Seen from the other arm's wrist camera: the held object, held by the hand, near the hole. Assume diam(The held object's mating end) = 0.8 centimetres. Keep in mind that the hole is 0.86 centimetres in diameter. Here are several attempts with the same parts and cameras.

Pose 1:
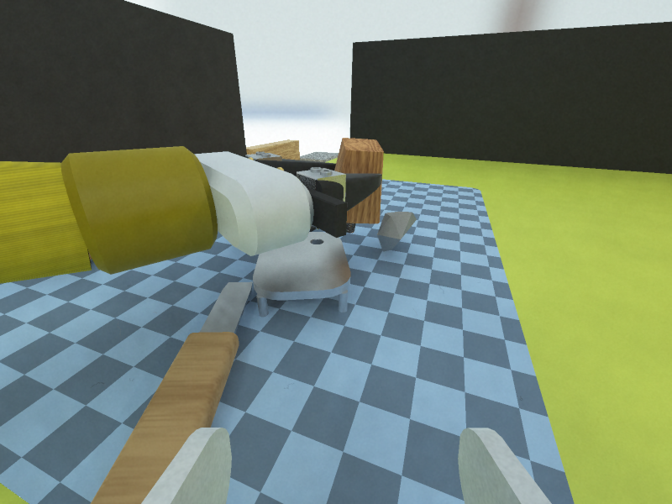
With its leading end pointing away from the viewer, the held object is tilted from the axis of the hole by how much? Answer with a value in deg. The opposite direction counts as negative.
12

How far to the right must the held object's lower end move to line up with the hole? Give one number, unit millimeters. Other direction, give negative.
-23

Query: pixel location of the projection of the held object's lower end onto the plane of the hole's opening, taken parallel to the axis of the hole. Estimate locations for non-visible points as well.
[349, 231]

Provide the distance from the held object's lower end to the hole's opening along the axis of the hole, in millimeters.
1

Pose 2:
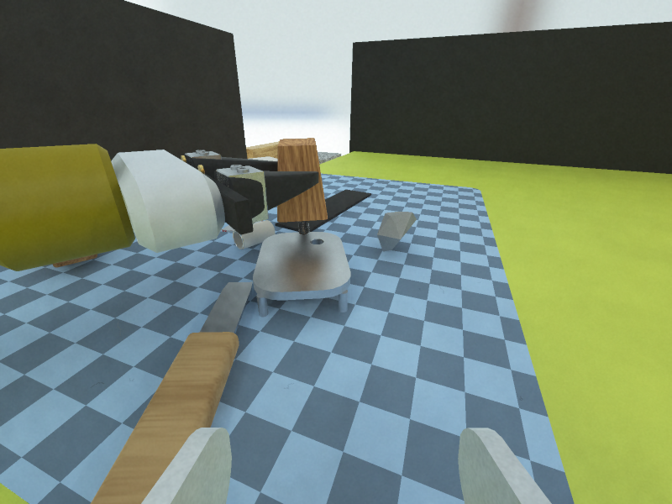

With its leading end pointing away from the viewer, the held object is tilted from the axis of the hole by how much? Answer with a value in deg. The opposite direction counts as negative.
5

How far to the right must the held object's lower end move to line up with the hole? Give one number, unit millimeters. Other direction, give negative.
9

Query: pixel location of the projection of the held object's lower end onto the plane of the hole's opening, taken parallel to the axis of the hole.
[304, 233]

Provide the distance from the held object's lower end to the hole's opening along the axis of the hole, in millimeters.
0

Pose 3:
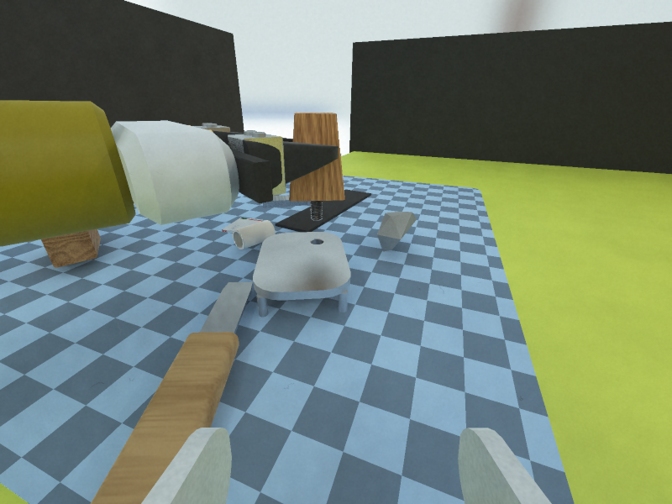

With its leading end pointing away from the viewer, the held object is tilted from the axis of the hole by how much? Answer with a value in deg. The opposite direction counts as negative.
0

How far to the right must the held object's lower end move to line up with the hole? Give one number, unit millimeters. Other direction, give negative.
0

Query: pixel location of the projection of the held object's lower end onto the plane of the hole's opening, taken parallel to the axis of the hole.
[317, 241]

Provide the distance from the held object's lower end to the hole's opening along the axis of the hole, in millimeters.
17

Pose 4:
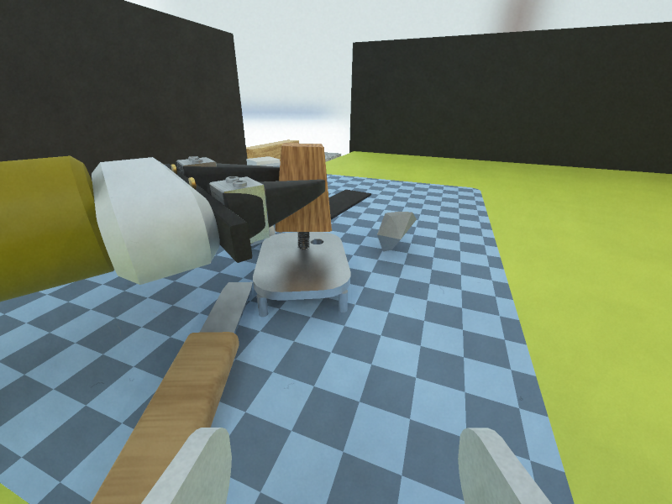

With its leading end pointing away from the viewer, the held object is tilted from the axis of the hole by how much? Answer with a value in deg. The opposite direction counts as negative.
-2

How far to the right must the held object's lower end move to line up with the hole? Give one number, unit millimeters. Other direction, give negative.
9

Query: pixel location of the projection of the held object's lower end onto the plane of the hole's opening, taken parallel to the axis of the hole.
[303, 248]

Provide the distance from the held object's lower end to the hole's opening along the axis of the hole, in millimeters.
1

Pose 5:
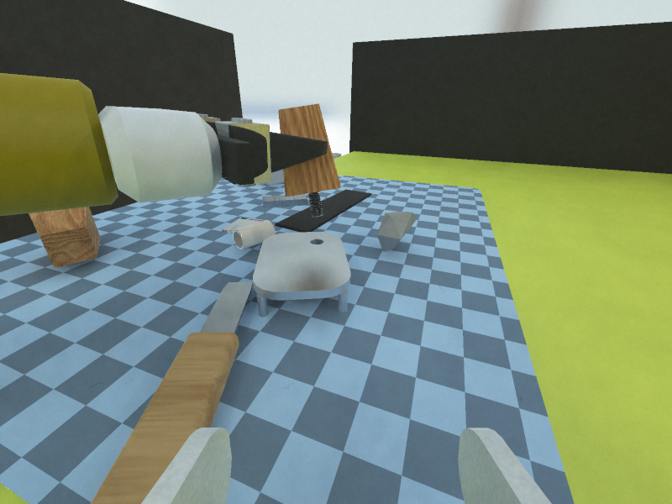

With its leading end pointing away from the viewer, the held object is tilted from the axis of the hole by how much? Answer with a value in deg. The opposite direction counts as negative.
-8

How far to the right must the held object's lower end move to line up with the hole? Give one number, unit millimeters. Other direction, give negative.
-1

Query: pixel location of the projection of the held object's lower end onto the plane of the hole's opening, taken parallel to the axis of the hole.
[318, 243]

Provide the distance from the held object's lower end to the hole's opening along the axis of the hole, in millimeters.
20

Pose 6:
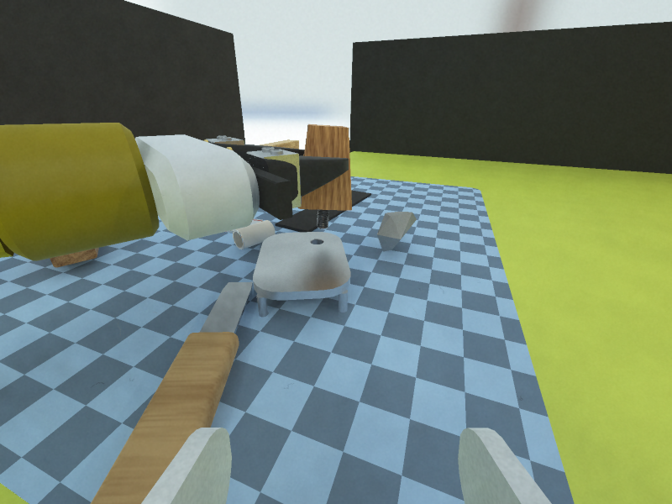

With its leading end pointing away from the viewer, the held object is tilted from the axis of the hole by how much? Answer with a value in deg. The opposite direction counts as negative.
-2

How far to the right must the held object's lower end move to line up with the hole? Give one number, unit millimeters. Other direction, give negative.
-4

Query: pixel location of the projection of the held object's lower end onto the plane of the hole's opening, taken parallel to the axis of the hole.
[322, 240]

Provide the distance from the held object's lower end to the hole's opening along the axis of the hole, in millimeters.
10
